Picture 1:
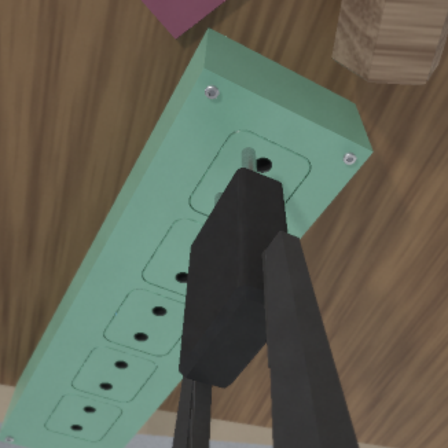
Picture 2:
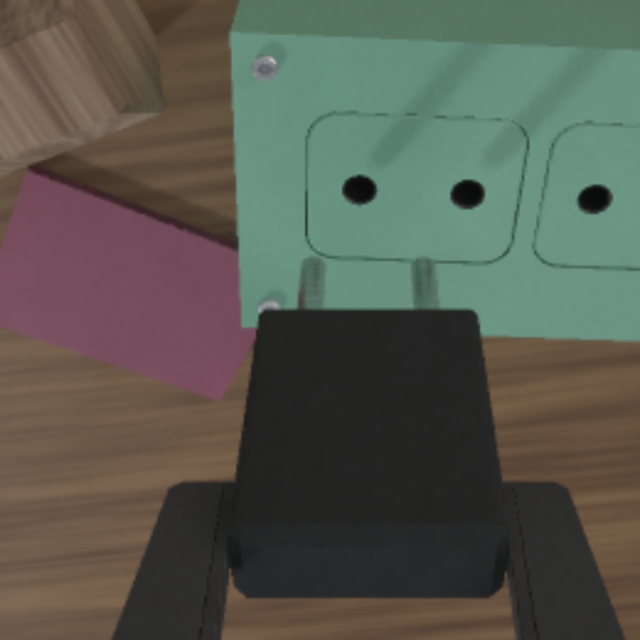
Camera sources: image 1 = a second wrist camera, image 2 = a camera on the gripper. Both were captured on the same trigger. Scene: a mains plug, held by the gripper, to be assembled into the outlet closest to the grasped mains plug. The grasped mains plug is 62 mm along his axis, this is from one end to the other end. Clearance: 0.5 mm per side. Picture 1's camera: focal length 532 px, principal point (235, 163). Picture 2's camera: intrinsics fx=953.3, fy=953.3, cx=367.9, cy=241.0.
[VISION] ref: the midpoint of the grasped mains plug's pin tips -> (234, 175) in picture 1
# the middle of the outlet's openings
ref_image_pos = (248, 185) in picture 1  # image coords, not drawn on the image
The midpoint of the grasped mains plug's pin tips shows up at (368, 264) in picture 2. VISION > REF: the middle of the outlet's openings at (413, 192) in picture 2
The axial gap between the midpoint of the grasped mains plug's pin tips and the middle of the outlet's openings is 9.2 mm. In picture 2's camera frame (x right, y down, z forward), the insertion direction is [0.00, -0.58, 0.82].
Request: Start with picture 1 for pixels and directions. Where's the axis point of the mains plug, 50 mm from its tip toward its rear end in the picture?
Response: (234, 303)
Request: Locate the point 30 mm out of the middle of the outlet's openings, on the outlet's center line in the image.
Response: (250, 248)
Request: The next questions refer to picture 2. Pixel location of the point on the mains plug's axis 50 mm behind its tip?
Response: (368, 494)
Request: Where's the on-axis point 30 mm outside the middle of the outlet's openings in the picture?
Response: (421, 299)
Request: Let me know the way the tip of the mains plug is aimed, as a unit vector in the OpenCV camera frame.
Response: [0.00, -0.58, 0.82]
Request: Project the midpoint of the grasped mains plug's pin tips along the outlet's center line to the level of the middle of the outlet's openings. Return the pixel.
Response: (368, 234)
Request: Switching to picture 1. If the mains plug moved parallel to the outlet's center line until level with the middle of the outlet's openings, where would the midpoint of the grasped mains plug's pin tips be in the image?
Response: (234, 158)
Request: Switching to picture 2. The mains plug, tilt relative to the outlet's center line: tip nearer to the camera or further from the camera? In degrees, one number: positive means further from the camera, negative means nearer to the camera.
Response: 0
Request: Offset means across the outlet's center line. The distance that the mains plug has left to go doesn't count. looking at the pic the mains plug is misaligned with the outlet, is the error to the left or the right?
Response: to the left
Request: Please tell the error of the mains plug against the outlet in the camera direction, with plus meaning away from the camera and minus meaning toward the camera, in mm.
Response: +8.7 mm
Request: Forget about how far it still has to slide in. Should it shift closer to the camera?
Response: Yes
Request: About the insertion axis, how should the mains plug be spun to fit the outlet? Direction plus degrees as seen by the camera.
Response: CW 3°
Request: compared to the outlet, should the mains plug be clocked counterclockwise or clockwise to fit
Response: clockwise
